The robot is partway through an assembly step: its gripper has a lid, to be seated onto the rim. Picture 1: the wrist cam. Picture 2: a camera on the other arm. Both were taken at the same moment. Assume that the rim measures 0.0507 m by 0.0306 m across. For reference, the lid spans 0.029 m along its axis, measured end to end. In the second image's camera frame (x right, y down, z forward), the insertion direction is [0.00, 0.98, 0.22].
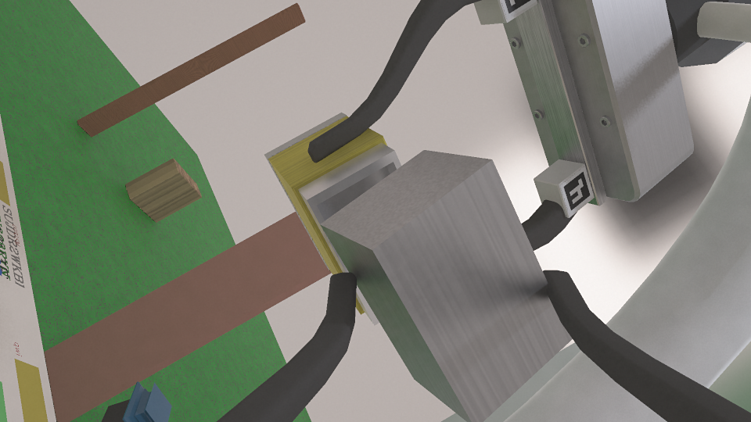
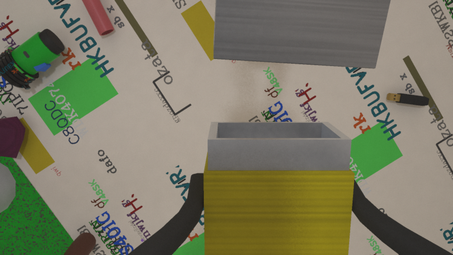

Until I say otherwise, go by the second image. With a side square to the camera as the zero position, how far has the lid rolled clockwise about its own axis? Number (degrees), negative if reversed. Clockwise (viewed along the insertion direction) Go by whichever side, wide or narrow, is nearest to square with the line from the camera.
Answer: -11.8
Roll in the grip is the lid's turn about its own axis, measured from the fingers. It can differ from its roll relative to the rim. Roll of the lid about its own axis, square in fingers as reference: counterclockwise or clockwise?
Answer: counterclockwise
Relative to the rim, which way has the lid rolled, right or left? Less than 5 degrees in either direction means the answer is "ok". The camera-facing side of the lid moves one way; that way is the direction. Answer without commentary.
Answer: ok
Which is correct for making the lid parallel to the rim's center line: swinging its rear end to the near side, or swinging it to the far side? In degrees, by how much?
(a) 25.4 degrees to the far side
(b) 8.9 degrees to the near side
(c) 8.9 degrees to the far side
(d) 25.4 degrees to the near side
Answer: c
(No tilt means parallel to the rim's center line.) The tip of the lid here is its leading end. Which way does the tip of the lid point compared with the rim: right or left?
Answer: Left
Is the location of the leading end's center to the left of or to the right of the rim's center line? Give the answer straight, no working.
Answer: right
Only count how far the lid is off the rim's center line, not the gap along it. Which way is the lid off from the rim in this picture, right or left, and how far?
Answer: Right, 3.6 mm
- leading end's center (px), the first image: [418, 268]
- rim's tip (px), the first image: [384, 241]
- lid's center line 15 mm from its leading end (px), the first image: [448, 282]
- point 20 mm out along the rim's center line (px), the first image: [408, 266]
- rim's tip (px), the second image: [274, 129]
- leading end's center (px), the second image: [285, 54]
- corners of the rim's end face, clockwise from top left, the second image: [211, 121], [328, 121], [351, 139], [207, 139]
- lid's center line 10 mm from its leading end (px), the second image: [289, 26]
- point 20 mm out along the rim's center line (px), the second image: [275, 78]
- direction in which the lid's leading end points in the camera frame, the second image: [-0.07, 0.92, 0.38]
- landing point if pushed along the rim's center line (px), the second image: [283, 130]
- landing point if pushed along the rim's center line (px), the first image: [381, 232]
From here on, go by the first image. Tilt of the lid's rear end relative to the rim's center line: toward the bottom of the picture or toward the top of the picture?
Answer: up
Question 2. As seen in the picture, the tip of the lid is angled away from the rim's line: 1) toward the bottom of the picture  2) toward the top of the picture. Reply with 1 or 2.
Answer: 1
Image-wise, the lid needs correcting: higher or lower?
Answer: Lower
